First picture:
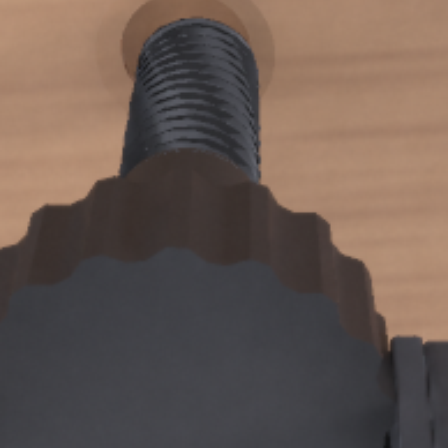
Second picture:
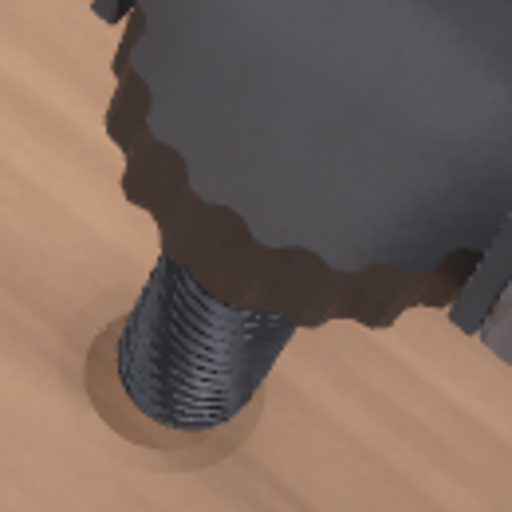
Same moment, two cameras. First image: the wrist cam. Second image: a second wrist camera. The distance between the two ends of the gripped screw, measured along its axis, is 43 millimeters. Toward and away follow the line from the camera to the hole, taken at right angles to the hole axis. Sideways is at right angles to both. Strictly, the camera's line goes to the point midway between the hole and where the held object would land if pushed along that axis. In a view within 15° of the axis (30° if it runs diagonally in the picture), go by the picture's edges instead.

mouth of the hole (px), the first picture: [185, 55]
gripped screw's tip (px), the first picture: [197, 70]
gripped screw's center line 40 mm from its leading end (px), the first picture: [174, 404]
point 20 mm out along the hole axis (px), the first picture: [164, 181]
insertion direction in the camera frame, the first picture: [-0.01, -0.45, 0.89]
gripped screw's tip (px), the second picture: [185, 366]
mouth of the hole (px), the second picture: [162, 373]
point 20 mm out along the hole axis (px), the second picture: [220, 247]
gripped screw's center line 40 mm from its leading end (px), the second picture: [343, 88]
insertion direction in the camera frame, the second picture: [-0.09, 0.47, 0.88]
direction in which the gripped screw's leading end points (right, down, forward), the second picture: [-0.11, 0.44, 0.89]
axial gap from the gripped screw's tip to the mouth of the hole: 3 mm
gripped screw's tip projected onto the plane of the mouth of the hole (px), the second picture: [176, 384]
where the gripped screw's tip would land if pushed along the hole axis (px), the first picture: [200, 53]
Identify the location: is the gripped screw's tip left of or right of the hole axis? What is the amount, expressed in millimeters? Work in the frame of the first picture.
right, 1 mm
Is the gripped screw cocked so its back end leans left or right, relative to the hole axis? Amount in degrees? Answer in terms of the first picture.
right, 2 degrees
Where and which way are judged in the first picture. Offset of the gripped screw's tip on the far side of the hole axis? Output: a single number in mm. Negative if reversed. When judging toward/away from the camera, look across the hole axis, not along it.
0
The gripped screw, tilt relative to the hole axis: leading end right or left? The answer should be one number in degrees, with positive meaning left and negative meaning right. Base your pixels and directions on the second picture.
2
